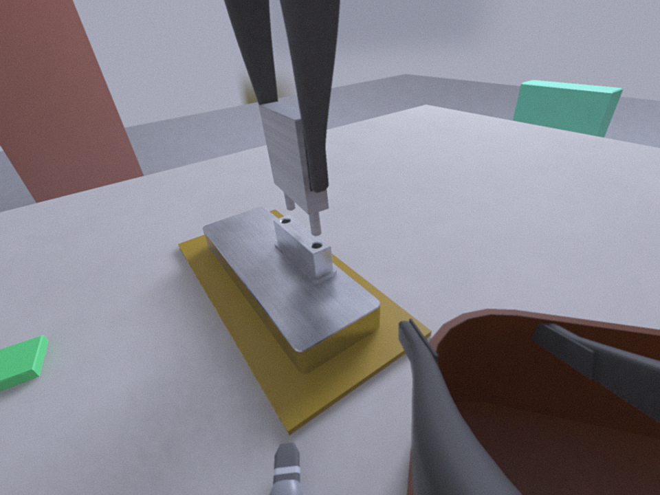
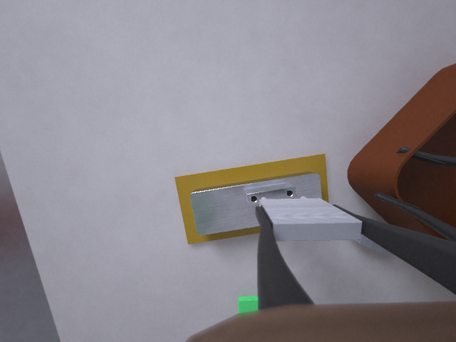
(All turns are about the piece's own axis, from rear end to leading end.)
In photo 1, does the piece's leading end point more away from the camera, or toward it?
away
